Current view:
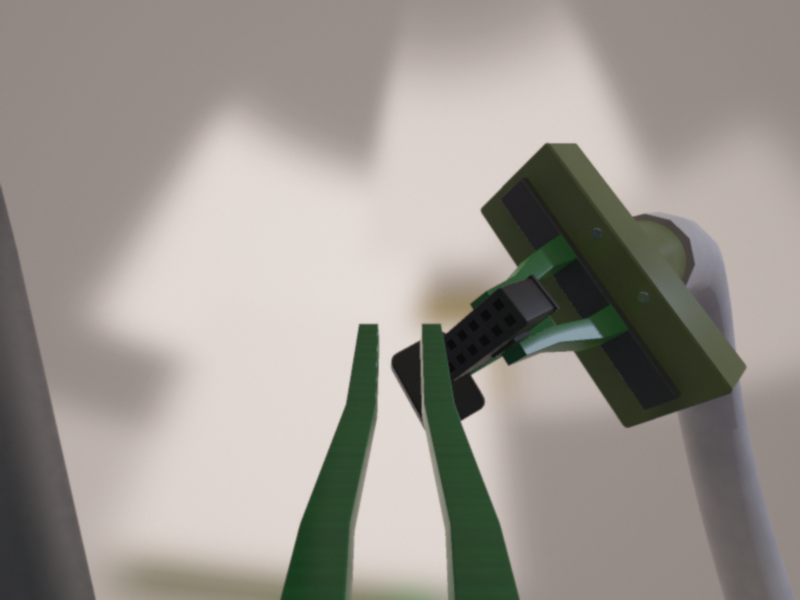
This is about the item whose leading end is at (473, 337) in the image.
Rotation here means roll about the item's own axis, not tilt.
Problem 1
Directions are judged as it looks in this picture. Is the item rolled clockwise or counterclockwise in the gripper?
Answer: Counterclockwise
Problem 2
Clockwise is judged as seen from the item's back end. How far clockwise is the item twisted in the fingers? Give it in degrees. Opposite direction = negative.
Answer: 4
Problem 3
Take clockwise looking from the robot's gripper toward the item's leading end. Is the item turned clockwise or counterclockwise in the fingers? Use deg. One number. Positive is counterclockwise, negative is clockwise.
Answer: -4
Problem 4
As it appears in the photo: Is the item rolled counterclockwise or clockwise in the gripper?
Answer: Counterclockwise
